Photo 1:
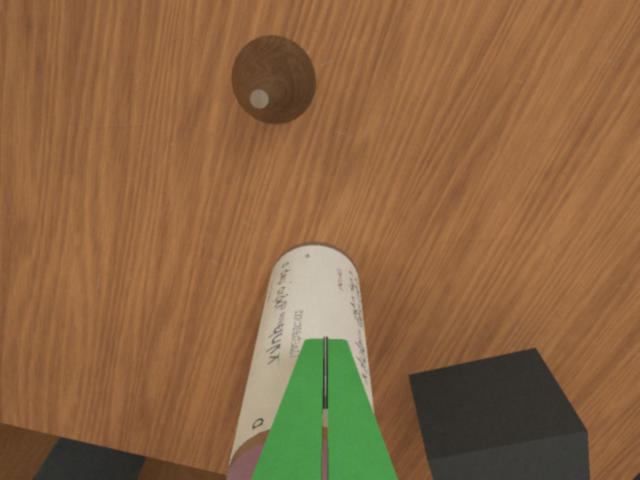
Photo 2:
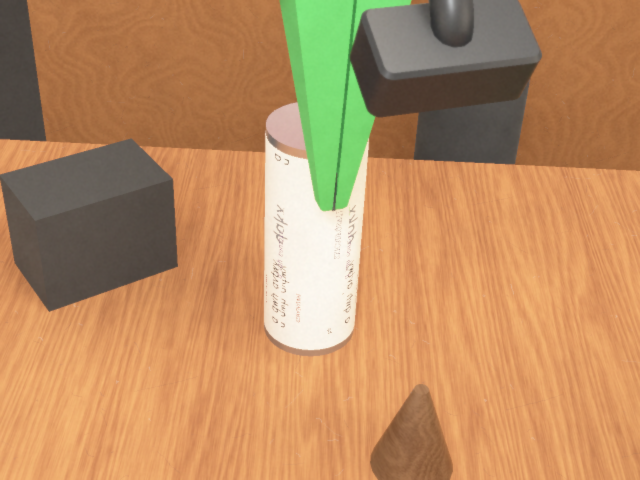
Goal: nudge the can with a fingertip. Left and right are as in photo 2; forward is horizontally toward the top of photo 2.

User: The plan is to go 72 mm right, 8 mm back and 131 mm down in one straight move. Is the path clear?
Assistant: No.
